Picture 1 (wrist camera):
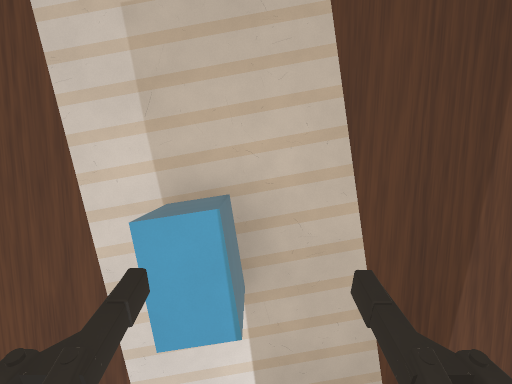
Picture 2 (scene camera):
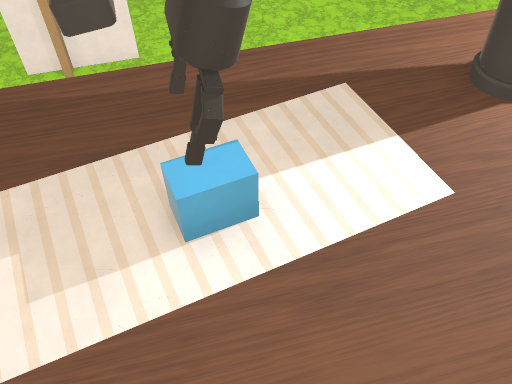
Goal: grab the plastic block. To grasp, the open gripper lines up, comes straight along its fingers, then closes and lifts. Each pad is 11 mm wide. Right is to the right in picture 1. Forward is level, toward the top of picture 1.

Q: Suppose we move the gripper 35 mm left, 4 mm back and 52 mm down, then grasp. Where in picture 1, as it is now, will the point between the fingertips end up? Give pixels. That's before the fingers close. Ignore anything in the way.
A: [197, 250]

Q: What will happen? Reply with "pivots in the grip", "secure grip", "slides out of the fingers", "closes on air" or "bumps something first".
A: secure grip
